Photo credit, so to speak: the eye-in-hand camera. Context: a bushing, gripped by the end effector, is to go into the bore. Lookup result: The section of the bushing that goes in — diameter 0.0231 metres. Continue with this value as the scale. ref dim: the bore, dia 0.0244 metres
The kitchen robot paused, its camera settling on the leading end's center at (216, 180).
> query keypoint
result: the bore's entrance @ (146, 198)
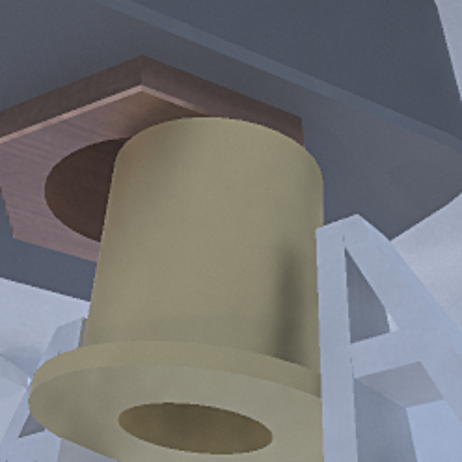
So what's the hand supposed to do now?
Swing the bushing's tail end 5 degrees right, pivoting on its leading end. Shift the bushing 8.1 mm left and 6.8 mm away from the camera. Then slide it straight in.
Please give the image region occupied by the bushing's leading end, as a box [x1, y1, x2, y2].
[115, 117, 322, 232]
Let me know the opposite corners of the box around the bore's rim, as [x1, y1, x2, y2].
[44, 137, 248, 249]
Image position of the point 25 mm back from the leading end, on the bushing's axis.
(197, 403)
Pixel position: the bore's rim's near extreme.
(143, 136)
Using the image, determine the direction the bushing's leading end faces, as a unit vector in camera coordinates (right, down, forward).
[0.13, -0.80, 0.59]
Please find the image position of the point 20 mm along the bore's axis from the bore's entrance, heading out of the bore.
(139, 359)
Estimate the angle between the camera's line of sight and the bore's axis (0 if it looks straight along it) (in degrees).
57 degrees
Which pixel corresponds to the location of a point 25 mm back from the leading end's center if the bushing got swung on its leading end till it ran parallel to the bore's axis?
(222, 402)
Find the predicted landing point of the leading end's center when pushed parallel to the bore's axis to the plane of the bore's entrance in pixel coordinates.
(216, 166)
